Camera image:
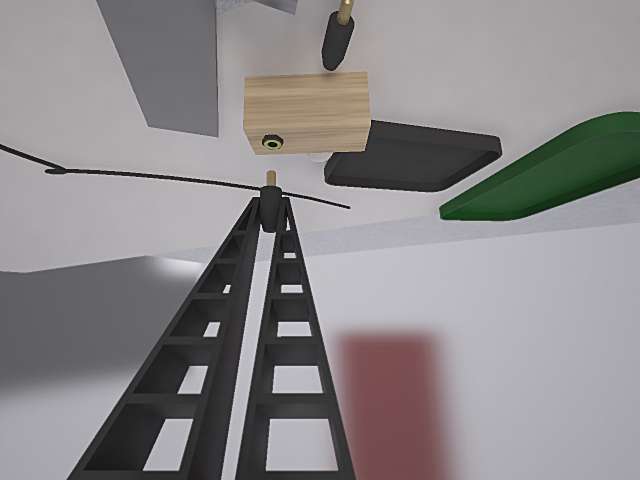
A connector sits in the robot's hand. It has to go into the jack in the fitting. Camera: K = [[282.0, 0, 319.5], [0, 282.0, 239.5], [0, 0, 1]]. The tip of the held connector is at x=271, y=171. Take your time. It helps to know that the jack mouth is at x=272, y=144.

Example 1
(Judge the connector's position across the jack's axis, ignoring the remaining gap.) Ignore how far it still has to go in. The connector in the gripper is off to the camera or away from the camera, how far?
To the camera, 3 mm.
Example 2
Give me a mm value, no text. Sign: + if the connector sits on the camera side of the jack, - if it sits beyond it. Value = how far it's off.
3
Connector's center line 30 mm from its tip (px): x=270, y=222
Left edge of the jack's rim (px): x=267, y=144
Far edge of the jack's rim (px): x=272, y=147
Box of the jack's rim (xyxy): [267, 141, 277, 147]
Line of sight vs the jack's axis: 59.1°
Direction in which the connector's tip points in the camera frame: [-0.03, -0.98, 0.22]
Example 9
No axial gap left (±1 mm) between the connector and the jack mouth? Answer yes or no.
No
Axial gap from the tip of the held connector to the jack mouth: 19 mm
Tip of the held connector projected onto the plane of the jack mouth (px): x=271, y=141
